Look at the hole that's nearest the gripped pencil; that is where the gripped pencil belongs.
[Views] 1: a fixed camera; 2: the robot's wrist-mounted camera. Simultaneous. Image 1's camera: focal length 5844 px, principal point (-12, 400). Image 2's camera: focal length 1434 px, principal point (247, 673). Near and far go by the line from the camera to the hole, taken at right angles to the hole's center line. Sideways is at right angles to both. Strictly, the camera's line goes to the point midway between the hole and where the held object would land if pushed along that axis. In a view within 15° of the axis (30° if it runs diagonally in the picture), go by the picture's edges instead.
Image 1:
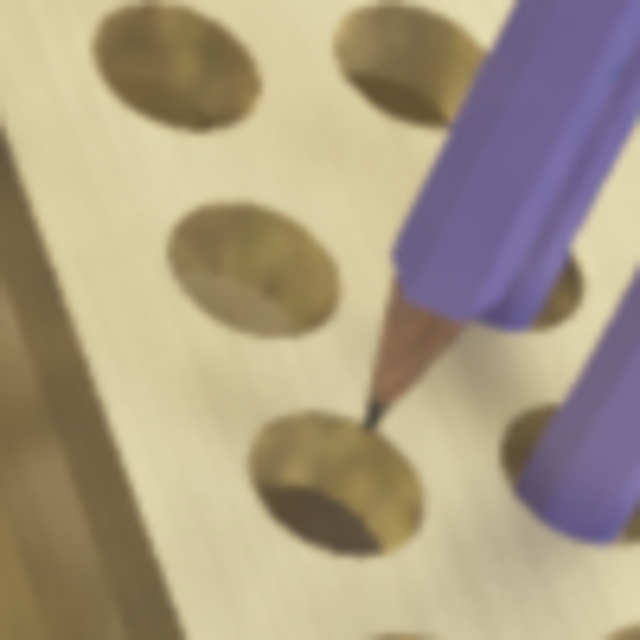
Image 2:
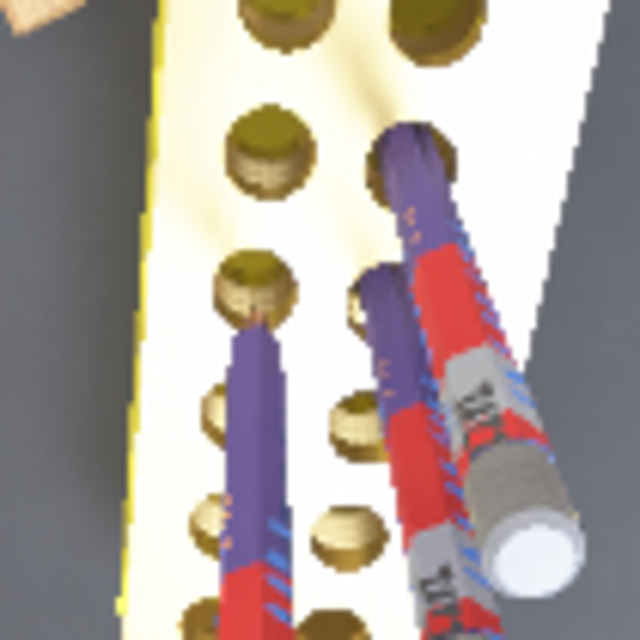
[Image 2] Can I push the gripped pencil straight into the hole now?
Yes. It's lined up and straight, so slide it straight in.
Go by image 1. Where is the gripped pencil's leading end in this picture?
(366, 428)
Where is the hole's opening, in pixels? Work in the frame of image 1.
(337, 483)
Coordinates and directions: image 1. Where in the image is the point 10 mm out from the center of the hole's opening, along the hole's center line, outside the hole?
(387, 387)
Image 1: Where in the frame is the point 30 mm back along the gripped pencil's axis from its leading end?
(524, 120)
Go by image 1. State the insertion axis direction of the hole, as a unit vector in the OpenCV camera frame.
[-0.28, 0.64, 0.72]
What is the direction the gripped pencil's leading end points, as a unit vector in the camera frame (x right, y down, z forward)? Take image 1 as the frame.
[-0.28, 0.64, 0.72]
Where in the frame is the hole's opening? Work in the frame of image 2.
(254, 292)
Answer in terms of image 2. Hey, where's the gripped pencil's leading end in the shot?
(255, 308)
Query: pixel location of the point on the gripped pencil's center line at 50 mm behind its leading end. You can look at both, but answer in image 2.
(255, 482)
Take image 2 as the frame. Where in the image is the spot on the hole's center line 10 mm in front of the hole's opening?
(254, 319)
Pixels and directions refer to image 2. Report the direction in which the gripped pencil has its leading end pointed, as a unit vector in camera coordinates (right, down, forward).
[0.00, -0.58, 0.81]
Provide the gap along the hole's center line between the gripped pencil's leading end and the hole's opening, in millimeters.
5.8 mm
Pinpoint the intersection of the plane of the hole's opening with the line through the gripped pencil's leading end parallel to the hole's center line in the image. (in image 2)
(254, 292)
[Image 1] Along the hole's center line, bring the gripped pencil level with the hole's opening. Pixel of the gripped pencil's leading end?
(338, 484)
